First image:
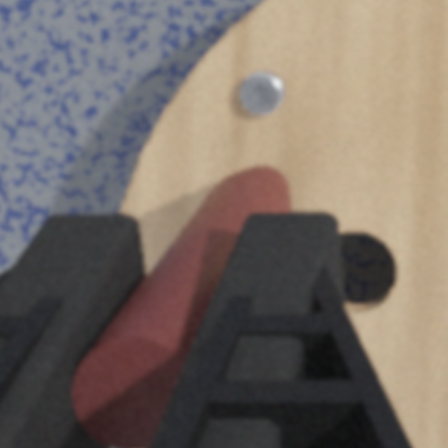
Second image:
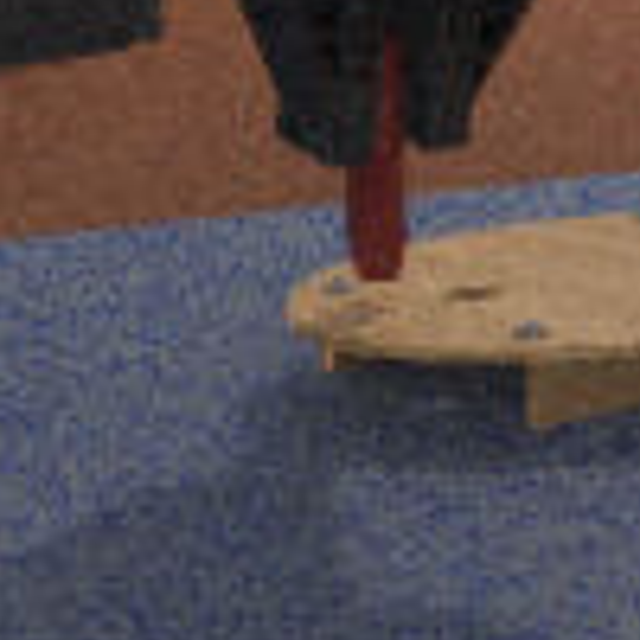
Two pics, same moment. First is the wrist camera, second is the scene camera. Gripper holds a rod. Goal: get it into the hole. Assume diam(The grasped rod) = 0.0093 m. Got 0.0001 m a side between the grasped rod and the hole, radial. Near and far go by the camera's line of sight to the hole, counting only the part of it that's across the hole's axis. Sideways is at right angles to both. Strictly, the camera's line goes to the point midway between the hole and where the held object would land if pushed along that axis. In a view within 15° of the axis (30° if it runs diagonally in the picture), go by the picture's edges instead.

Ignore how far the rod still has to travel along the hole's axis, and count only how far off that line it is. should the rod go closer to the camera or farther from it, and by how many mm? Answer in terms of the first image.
farther from the camera, 3.8 mm
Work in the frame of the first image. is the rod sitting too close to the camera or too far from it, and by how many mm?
too close to the camera, 3.8 mm
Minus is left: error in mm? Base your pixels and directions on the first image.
-13.7 mm
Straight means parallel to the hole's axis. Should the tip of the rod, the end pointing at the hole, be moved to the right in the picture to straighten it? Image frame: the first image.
Yes
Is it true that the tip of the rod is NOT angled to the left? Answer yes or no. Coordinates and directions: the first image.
no
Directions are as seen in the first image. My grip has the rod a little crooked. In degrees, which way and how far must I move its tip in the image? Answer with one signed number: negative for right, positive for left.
-3°
